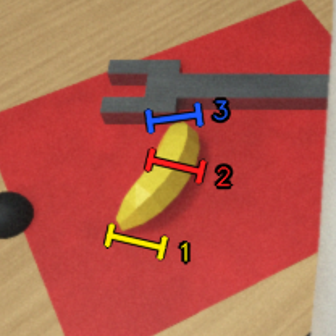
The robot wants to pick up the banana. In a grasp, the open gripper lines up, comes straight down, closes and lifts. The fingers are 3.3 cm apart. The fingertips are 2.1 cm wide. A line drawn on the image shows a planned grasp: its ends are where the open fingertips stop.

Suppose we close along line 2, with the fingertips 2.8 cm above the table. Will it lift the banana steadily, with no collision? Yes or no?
No
